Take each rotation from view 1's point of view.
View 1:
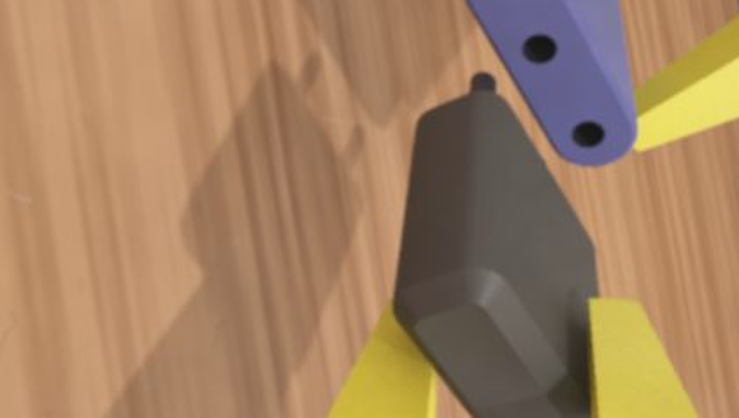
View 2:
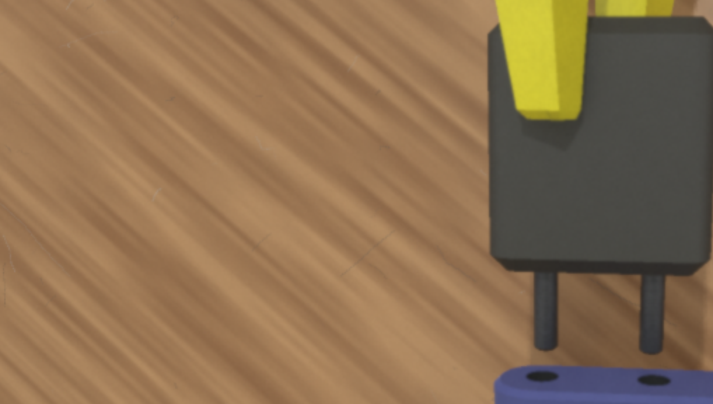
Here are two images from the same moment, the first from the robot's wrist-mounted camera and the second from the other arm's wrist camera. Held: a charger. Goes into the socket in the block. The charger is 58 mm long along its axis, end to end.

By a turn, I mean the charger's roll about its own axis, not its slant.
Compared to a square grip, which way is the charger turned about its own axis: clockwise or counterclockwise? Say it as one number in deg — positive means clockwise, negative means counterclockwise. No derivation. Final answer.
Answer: -26
